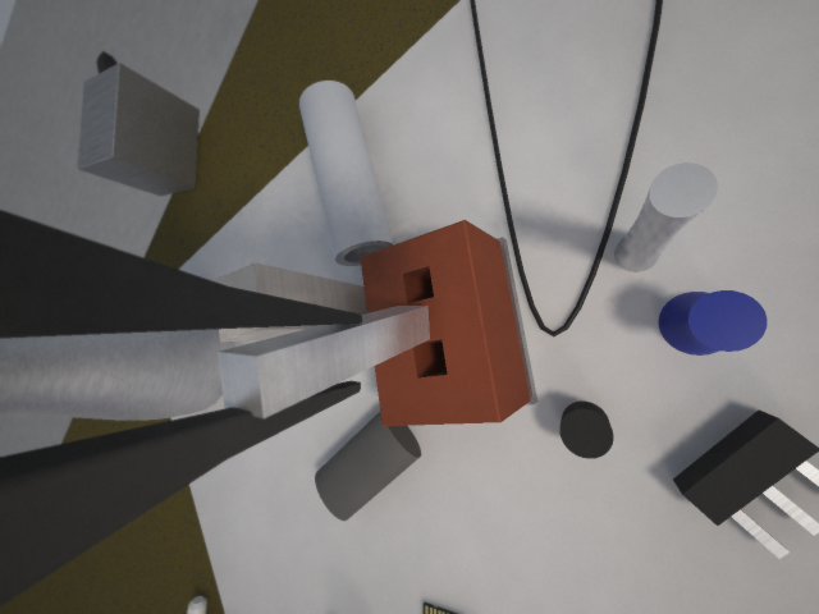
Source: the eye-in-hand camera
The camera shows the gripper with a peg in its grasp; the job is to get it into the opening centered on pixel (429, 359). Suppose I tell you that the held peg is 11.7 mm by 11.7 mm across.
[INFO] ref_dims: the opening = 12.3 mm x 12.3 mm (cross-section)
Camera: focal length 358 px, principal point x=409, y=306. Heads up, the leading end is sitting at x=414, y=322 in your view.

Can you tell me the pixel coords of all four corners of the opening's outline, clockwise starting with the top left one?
x=412, y=344, x=441, y=339, x=447, y=374, x=417, y=378
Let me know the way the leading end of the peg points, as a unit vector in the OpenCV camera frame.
[0.50, -0.14, 0.86]
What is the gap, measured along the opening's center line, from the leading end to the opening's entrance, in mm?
5.1 mm
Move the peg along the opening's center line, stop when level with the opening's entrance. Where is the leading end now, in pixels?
x=421, y=322
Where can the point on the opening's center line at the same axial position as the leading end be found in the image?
x=422, y=360
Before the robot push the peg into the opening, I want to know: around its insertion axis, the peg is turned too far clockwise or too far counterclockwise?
Too far clockwise
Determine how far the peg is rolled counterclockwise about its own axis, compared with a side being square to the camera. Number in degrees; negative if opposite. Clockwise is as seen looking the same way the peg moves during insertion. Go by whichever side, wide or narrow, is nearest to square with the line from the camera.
-19
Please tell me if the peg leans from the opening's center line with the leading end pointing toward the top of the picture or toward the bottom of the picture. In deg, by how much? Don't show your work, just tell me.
Up, 10°
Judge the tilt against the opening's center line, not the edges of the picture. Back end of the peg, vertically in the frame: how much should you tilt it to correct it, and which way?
10°, up
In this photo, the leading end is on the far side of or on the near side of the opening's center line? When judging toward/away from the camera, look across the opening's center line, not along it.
Far side
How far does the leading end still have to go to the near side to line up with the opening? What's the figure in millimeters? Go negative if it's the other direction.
2.1
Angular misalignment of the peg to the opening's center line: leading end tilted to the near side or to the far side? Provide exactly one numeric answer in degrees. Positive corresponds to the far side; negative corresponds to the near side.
1
